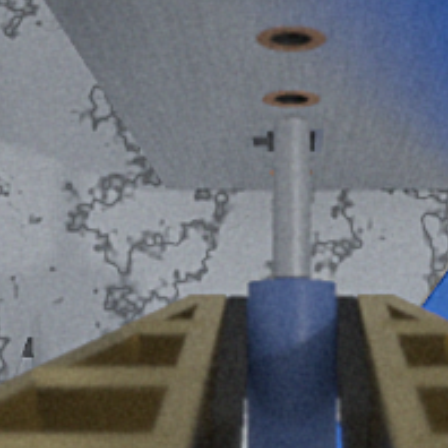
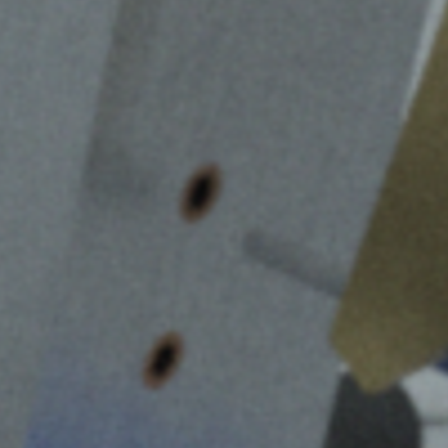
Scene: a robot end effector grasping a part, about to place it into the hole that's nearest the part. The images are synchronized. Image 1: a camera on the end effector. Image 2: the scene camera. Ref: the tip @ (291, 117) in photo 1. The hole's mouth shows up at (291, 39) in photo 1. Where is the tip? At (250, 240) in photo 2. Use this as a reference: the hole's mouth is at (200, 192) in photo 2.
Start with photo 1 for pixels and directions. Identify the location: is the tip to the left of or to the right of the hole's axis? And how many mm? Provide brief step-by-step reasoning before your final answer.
Tip at (291, 117), hole at (291, 39)
Gap along the axis ≈ 7.8 mm
Pushed straight in, it lands at (291, 48)
Its miss has a component of 0.6 px to the right
Scale that way ≈ 9.29 px/mm
Offset = 0.6 / 9.29 = 0.1 mm
Answer: right, 0.1 mm
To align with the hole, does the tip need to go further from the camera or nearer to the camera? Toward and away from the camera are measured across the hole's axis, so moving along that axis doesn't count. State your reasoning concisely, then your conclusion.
Photo 1: tip at (291, 117), hole at (291, 39)
Photo 2: tip at (250, 240), hole at (200, 192)
Let g be the gap along the axis, d the offset away from photo 1's camera, and s the offset to the right in photo 1
s ≈ 0.1 mm
In photo 1 it looks 8.3 mm out along the axis: 0.94 g + 0.35 d = 8.3
In photo 2 it looks 2.6 mm across the axis (down is positive): 0.92 d - 0.39 s = 2.6
Solving: g = 7.8 mm, d = 2.9 mm
Answer: nearer
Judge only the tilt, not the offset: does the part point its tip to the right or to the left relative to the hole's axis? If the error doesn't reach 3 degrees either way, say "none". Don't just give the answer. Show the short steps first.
Tip at (291, 117)
30 mm back along its center line: (291, 398)
If it were straight, that would be at (291, 398)
The difference has a component of 0.0 px to the right
At about 9.63 px/mm, that's 0.0 / 9.63 = 0.0 mm
Its rear end leans asin(0.0 / 30) = 0° that way
Answer: none
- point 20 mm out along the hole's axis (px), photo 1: (291, 224)
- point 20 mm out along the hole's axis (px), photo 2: (345, 256)
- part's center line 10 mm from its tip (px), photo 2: (323, 272)
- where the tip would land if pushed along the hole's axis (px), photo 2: (196, 215)
